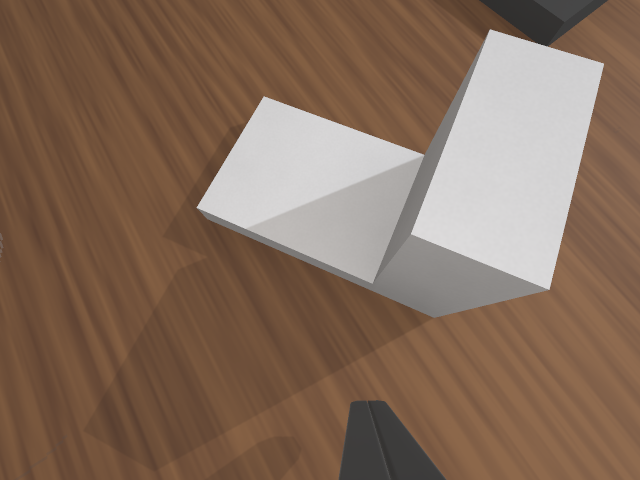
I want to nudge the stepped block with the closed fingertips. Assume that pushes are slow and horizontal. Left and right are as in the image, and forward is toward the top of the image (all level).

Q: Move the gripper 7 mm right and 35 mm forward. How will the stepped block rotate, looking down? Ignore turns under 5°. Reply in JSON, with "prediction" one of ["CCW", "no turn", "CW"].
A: {"prediction": "no turn"}

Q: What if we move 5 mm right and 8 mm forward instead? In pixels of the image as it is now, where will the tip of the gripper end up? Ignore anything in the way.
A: (384, 376)
